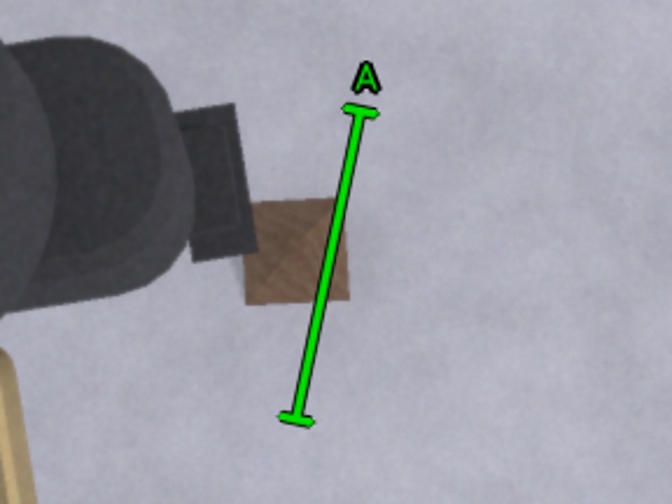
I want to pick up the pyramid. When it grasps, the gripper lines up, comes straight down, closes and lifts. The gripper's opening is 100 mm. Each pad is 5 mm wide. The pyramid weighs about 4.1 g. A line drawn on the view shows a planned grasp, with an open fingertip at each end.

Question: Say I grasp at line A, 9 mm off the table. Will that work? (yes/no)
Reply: no
